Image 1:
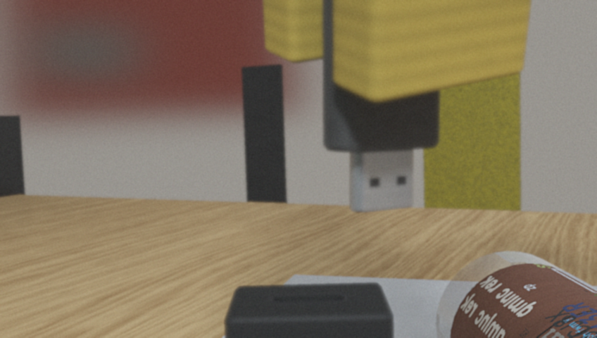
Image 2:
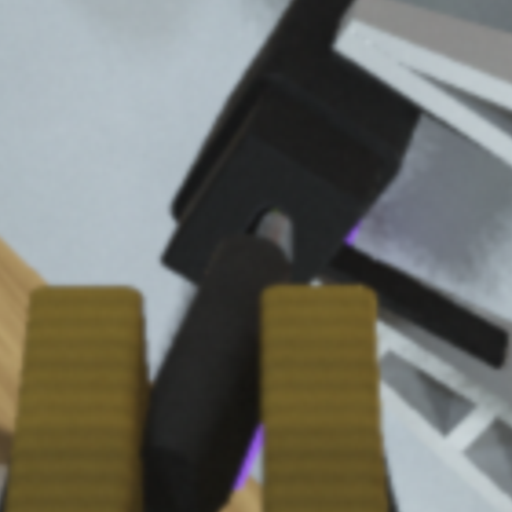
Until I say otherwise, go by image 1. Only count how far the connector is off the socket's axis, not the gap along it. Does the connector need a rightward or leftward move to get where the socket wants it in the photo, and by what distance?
Leftward, 8.8 mm
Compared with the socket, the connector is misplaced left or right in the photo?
Right
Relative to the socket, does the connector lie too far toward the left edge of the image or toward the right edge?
It lies too far toward the right edge.
